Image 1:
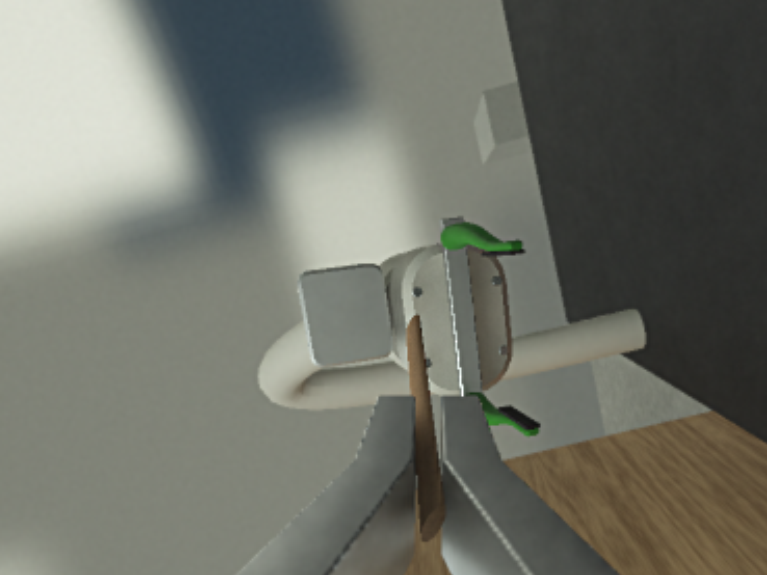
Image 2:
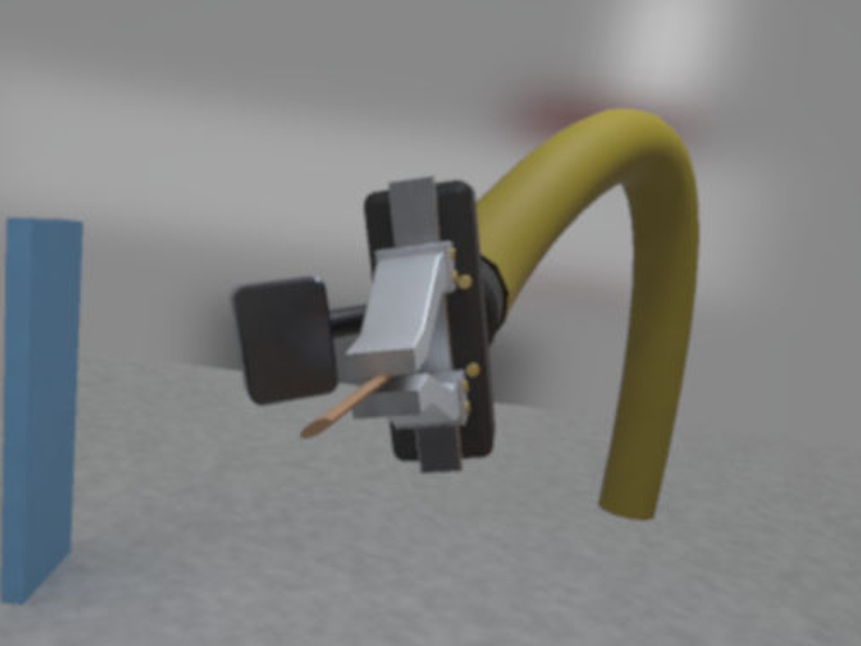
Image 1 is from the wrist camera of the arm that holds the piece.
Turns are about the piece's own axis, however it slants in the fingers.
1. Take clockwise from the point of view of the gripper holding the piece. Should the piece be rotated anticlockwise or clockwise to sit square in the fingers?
anticlockwise
